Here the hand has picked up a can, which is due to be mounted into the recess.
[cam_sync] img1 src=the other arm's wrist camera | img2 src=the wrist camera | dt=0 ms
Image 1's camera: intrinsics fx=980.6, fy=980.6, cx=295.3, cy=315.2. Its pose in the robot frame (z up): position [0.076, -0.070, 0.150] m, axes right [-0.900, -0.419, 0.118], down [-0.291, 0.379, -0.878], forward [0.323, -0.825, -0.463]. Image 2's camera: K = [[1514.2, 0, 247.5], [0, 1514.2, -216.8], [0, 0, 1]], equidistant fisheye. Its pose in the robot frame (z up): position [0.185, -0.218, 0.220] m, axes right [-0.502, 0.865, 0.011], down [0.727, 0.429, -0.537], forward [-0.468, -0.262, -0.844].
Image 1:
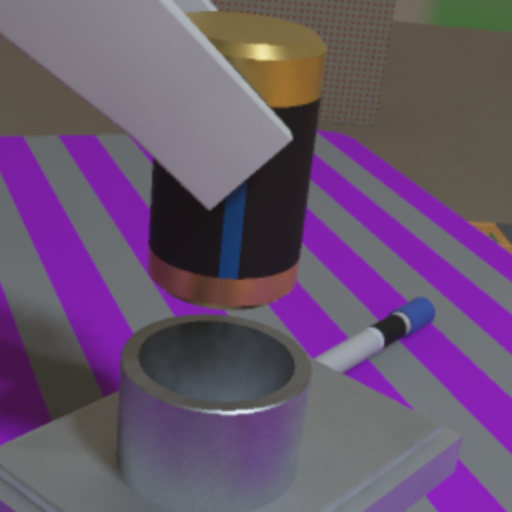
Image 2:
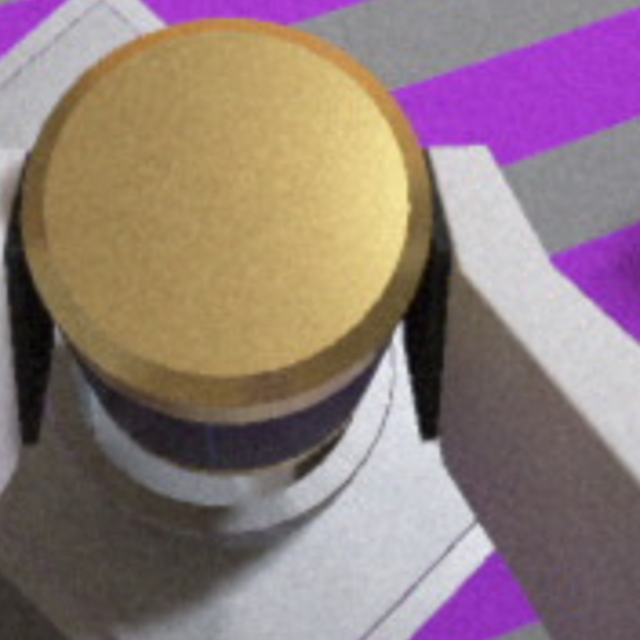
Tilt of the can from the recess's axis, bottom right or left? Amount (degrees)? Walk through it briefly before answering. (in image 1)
Bottom at (221, 280)
50 mm back along its center line: (244, 35)
If it were straight, that would be at (244, 36)
The difference has a component of 0.2 px left
At about 5.46 px/mm, that's 0.2 / 5.46 = 0.0 mm
Its tail end leans asin(0.0 / 50) = 0° that way
Answer: 0 degrees

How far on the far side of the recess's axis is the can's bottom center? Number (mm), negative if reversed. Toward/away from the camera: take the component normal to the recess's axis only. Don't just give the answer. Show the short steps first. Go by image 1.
Bottom at (221, 280), recess at (217, 358)
Gap along the axis ≈ 19.8 mm
Pushed straight in, it lands at (214, 361)
Its miss has a component of 3.4 px closer to the camera
Scale that way ≈ 2.35 px/mm
Offset = 3.4 / 2.35 = 1.4 mm
Answer: -1.4
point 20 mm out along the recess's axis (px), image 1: (225, 276)
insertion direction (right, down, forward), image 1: [-0.12, 0.88, 0.46]
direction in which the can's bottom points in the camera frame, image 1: [-0.12, 0.88, 0.46]
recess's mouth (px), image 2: (218, 363)
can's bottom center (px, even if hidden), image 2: (230, 336)
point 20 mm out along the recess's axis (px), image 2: (216, 329)
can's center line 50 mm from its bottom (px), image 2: (226, 203)
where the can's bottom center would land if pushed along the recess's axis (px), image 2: (230, 369)

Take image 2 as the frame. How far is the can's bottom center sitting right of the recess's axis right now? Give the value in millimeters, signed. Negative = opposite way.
1.4

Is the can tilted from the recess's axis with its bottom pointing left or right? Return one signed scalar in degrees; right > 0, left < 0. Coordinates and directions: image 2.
0
